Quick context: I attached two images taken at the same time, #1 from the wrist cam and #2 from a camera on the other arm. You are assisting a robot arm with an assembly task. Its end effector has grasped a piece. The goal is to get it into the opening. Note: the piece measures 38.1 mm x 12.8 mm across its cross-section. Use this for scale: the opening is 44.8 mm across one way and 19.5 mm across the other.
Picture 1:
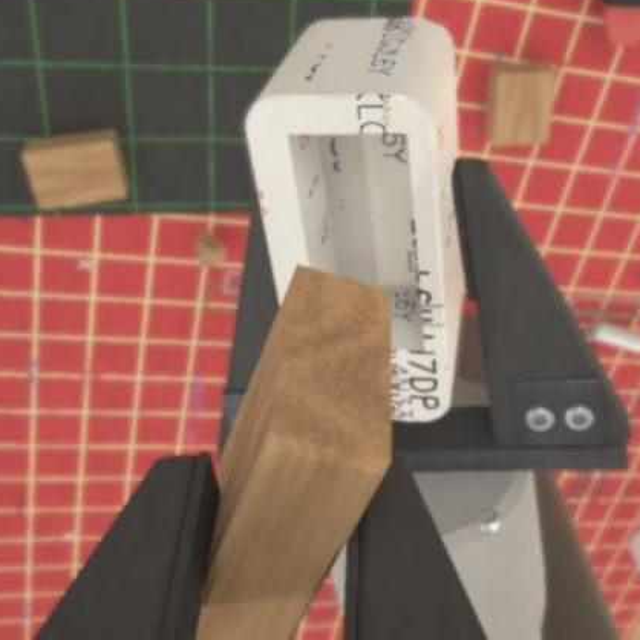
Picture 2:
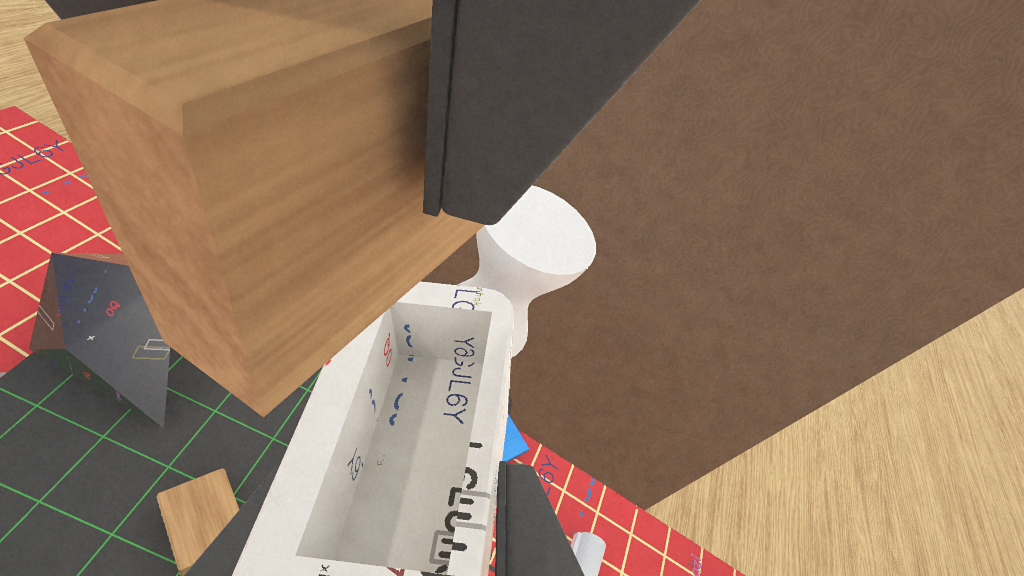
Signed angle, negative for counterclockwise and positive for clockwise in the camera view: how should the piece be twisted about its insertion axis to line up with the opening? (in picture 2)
-25°

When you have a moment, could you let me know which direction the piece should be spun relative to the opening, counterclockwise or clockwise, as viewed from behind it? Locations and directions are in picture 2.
Counterclockwise

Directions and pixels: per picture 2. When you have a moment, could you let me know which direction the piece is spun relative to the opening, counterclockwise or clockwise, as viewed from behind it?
Clockwise

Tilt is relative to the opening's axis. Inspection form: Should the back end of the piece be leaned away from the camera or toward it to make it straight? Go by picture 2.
The back end should be leaned 4° away from the camera.

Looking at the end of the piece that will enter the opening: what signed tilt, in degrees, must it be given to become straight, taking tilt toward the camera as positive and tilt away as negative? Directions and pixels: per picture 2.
4°

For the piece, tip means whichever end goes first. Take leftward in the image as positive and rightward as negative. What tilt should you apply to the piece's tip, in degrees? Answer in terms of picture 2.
-8°

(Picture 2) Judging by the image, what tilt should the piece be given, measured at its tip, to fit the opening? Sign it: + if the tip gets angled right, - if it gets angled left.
8°

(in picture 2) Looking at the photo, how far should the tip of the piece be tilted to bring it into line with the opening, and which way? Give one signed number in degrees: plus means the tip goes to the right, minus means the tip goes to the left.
8°

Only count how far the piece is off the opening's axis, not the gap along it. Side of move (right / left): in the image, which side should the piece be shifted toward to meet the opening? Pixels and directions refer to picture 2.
Right

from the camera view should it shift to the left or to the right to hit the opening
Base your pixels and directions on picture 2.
to the right

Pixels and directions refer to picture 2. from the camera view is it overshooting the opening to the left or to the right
to the left

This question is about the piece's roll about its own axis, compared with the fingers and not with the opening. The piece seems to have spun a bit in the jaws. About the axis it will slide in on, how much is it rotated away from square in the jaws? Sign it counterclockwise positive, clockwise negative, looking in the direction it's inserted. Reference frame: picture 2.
-21°

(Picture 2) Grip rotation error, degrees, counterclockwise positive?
-21°

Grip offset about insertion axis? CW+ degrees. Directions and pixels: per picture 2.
+21°
